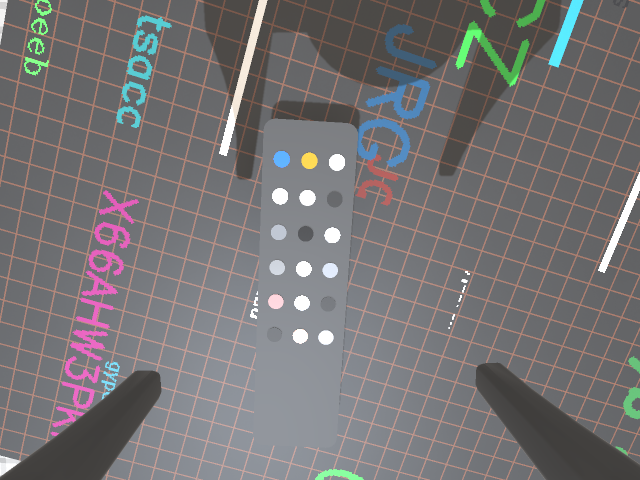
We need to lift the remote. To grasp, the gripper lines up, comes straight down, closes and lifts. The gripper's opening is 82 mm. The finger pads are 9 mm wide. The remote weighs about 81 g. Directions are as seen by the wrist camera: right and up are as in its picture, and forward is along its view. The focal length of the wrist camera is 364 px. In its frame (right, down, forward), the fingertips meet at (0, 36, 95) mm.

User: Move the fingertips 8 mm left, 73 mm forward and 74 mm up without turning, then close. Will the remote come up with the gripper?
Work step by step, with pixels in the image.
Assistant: Open fingertips: (214, 160) and (391, 157)
Their height above the table: 6 mm
Way in: clear.
The fingers overlap it by 11 mm from their tips.
Width at the pads: 40 mm
Once gripped, the pads press on it head-on.
Weight: about 81 g
Center of mass: (303, 289), 61 mm horizontally from the middle of where it's gripped
The pads can hold that.
Answer: Yes.

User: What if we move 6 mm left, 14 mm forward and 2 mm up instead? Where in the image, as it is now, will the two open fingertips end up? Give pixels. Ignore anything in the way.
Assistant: (161, 357) and (436, 351)
